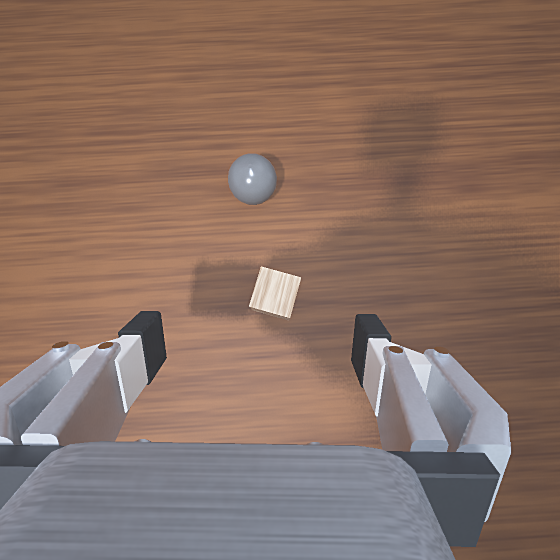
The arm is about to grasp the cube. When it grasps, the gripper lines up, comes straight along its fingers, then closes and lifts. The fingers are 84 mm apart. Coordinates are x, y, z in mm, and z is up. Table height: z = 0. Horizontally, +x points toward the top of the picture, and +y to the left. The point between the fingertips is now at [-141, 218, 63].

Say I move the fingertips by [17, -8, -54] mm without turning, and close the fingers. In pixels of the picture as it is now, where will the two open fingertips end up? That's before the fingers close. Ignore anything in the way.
[211, 309] and [343, 311]

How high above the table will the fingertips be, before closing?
9 mm

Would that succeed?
Yes.

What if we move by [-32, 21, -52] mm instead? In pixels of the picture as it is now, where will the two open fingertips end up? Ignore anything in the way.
[158, 390] and [298, 392]

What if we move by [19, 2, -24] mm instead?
[179, 300] and [336, 302]

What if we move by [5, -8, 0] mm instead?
[182, 324] and [369, 327]

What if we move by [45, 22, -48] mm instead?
[163, 263] and [296, 265]

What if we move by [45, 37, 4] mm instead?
[89, 236] and [270, 238]

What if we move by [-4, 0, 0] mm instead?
[163, 344] and [353, 347]
